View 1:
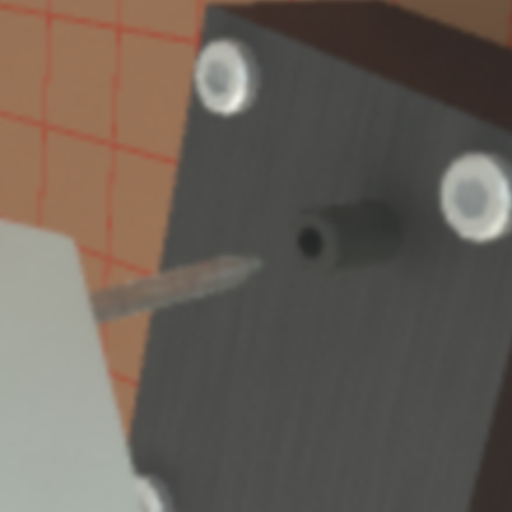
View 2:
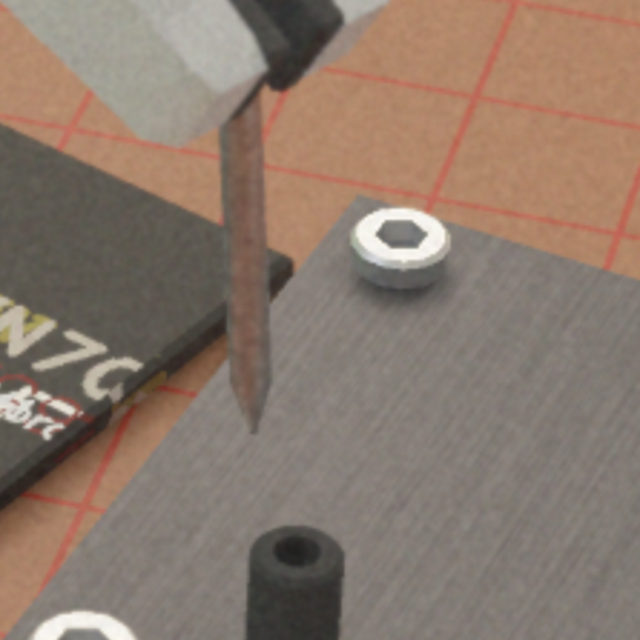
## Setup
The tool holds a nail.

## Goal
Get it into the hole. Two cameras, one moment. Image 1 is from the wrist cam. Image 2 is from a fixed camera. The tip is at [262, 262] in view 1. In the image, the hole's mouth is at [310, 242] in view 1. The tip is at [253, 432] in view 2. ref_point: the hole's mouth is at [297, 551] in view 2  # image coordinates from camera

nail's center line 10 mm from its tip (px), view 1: [172, 286]
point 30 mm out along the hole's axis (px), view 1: [13, 287]
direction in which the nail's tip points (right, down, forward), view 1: [0.78, -0.15, 0.61]
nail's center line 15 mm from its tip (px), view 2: [243, 210]
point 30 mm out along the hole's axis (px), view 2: [322, 129]
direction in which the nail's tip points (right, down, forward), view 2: [0.03, 0.80, 0.60]
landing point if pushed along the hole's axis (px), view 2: [247, 541]
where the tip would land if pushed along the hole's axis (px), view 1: [336, 250]
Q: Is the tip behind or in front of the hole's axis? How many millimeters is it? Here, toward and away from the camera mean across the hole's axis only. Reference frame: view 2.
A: behind, 1 mm
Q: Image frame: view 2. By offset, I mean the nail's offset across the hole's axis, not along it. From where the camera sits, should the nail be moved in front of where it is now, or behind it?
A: in front
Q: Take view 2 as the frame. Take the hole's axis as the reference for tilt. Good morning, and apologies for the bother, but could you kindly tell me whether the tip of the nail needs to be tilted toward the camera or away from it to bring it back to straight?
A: Away
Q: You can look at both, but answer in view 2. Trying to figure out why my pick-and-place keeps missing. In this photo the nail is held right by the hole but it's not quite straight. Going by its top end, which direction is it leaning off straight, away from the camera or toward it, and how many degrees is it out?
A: Away from the camera, 4°
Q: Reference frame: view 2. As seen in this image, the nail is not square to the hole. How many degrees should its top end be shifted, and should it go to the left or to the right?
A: 4 degrees, to the right
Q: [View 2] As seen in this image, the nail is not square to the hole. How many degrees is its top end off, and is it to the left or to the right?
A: 4 degrees, to the left
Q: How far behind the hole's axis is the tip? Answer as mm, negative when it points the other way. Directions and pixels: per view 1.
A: -3
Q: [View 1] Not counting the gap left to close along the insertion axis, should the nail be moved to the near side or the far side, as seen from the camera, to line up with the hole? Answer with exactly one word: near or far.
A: far
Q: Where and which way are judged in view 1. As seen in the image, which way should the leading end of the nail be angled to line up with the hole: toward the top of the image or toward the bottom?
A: bottom
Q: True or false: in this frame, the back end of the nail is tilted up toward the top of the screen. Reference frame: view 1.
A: False
